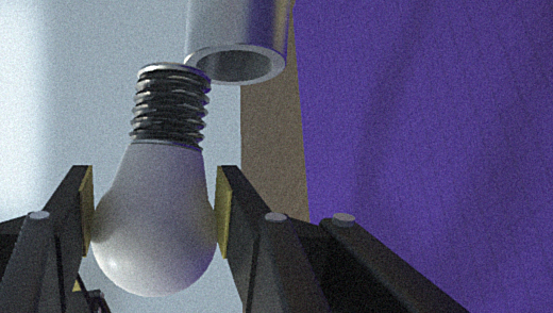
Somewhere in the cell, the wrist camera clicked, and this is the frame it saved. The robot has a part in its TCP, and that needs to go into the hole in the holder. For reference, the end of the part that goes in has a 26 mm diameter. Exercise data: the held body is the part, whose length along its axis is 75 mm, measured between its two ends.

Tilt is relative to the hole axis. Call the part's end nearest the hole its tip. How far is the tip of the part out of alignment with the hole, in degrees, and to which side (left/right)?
4 degrees, right

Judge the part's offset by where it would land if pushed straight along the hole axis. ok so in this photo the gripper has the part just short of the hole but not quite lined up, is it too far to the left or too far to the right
too far to the left

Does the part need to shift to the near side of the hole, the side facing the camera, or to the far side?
far

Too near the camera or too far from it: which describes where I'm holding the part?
Too near the camera.

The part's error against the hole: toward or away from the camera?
Toward

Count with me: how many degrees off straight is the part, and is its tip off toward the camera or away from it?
3 degrees, toward the camera.
